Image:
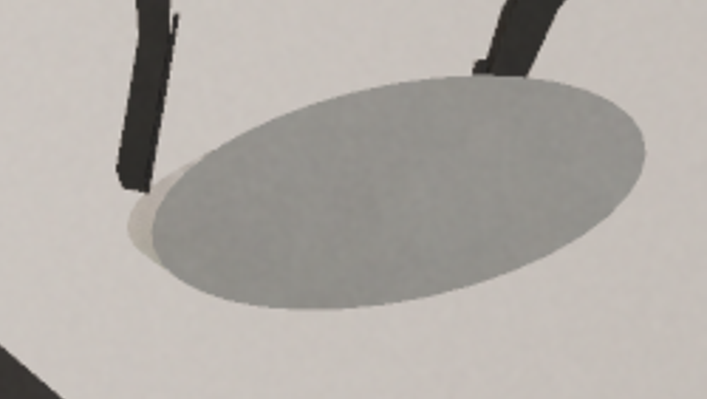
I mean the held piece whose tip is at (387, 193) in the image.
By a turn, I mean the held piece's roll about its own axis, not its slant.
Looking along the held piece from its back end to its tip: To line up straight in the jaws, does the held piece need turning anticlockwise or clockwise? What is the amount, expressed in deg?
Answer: 26° anticlockwise

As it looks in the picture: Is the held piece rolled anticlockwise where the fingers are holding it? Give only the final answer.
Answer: yes

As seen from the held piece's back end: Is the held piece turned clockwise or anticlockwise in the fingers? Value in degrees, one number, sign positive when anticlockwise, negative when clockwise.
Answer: -26

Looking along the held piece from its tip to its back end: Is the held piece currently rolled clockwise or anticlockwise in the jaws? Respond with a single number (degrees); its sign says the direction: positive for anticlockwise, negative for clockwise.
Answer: 26
